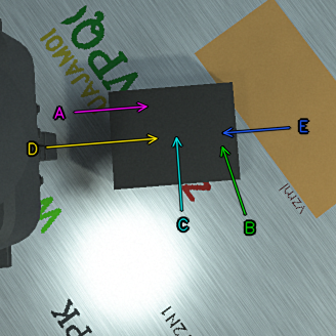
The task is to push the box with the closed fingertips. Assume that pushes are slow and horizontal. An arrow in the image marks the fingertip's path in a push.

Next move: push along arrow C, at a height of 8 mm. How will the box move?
It slides along with almost no turn.

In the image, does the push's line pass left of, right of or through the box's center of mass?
Through it

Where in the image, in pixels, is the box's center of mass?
(175, 136)

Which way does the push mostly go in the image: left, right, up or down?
up
